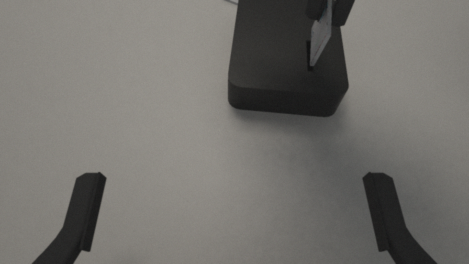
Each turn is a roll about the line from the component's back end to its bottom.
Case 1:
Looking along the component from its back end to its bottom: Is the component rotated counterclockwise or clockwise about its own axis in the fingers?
counterclockwise
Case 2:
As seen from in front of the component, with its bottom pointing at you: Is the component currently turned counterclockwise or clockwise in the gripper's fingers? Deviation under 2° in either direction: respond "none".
clockwise
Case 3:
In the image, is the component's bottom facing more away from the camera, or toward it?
away
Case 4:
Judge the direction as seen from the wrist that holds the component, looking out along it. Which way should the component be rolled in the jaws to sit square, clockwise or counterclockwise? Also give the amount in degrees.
clockwise, 18.8°
